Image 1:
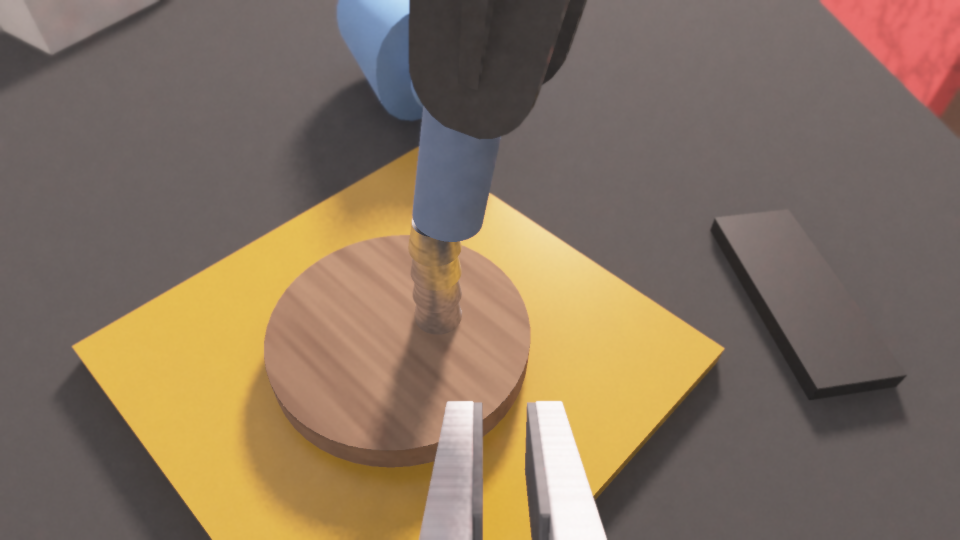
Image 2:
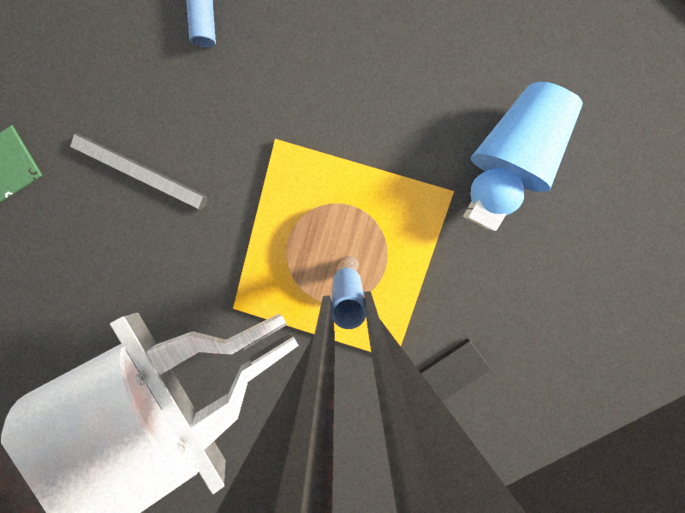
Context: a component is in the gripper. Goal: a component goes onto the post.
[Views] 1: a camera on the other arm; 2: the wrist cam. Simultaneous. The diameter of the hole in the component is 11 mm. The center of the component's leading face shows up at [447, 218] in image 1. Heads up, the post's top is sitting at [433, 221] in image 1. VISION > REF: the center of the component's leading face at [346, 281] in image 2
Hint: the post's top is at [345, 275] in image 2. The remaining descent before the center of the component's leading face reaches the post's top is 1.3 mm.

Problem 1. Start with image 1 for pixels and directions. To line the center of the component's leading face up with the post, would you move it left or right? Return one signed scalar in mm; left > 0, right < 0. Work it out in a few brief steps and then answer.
Leading end at [447, 218], post at [433, 221]
Gap along the axis ≈ 1.3 mm
Pushed straight on, it lands at [447, 223]
Its miss has a component of 14.1 px right
Scale that way ≈ 5.27 px/mm
Offset = 14.1 / 5.27 = 2.7 mm
So: 2.7
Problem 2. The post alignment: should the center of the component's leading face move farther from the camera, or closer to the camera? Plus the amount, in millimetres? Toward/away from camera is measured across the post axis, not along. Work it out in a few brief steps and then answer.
Image 1: leading end at [447, 218], post at [433, 221]
Image 2: leading end at [346, 281], post at [345, 275]
Let g be the gap along the axis, d the offset away from image 1's camera, and s the offset to the right in image 1
s ≈ 2.7 mm
In image 1 it looks 0.6 mm out along the axis: 0.72 g + 0.69 d - 0.01 s = 0.6
In image 2 it looks 2.3 mm out along the axis: 0.22 g - 0.77 d + 0.6 s = 2.3
Solving: g = 1.3 mm, d = -0.5 mm
So: 0.5 mm farther
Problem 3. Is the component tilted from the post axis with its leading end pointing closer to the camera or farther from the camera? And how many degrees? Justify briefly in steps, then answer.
Leading end at [447, 218]
10 mm back along its center line: [454, 176]
If it were straight, that would be at [446, 176]
The difference has a component of 0.7 px farther from the camera
At about 3.67 px/mm, that's 0.7 / 3.67 = 0.2 mm
Its tail end leans asin(0.2 / 10) = 1° that way, so its leading end points closer to the camera
So: 1° closer
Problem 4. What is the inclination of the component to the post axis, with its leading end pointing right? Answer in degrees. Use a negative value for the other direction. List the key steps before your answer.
Leading end at [447, 218]
10 mm back along its center line: [454, 176]
If it were straight, that would be at [446, 176]
The difference has a component of 7.6 px right
At about 5.65 px/mm, that's 7.6 / 5.65 = 1.3 mm
Its tail end leans asin(1.3 / 10) = 7° that way, so its leading end points left
So: -7
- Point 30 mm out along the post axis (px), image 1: [426, 82]
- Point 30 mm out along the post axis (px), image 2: [339, 290]
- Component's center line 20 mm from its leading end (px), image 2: [347, 296]
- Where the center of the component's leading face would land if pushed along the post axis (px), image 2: [347, 280]
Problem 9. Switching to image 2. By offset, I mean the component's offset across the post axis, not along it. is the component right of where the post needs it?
yes
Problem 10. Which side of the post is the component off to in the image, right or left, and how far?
Right, 1.0 mm
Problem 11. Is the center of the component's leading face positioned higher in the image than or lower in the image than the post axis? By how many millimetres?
2.6 mm lower
